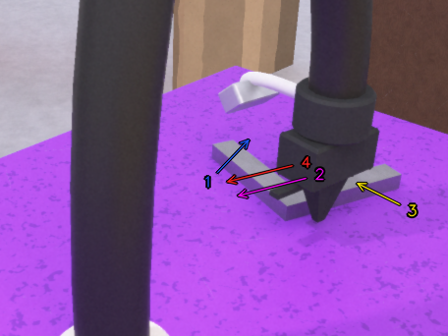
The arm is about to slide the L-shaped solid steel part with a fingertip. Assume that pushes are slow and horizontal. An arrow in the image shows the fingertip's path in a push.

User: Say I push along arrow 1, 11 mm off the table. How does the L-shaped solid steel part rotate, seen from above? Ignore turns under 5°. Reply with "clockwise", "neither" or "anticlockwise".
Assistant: clockwise
